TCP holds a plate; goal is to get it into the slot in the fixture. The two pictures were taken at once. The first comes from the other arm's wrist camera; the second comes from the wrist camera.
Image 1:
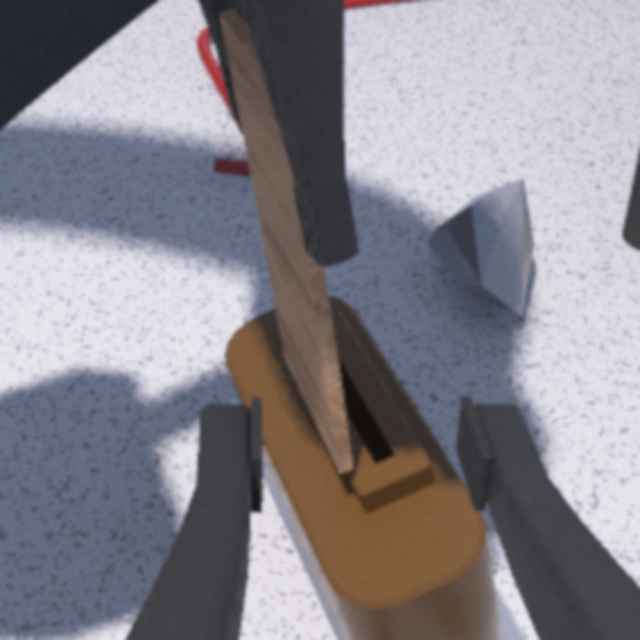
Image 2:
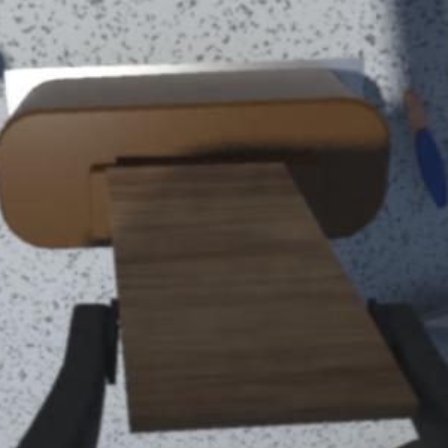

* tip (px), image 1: (317, 411)
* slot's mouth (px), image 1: (348, 394)
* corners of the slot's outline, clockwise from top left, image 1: (305, 340), (324, 332), (395, 455), (375, 464)
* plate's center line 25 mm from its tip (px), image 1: (301, 319)
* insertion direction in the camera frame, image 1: [0.25, 0.65, 0.72]
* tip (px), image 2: (195, 170)
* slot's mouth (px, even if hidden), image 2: (206, 202)
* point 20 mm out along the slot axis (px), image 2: (212, 232)
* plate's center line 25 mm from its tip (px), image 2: (211, 221)
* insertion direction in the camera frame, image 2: [0.00, -0.42, 0.91]
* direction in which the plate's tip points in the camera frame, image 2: [-0.09, -0.53, 0.85]
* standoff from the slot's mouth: 0.002 m
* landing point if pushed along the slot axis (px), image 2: (194, 168)
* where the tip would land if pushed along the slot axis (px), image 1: (318, 416)
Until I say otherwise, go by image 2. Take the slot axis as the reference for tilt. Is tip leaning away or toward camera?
toward
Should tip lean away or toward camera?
away
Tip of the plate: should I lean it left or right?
Right.
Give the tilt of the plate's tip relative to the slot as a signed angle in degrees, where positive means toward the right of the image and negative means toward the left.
-3°
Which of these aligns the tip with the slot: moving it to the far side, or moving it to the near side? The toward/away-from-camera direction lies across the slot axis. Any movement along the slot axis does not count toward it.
far side
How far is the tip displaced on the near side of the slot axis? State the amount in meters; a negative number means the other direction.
+0.008
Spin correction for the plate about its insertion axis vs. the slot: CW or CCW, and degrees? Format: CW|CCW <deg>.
CCW 2
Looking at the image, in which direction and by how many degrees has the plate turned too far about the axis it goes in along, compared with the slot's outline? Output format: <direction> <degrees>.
clockwise 2
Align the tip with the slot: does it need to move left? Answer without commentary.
no
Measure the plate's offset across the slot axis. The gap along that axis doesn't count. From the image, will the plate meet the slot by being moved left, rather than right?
No
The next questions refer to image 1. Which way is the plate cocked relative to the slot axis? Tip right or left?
left
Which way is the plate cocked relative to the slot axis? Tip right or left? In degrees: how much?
left, 6 degrees
